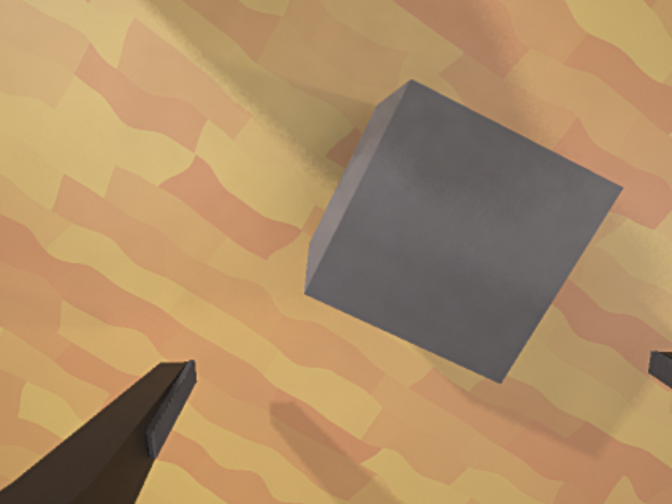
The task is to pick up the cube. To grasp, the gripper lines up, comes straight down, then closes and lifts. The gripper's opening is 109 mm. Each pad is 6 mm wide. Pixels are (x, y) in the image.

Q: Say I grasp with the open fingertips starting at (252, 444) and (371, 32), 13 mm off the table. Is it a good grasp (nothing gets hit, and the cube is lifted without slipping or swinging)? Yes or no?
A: No
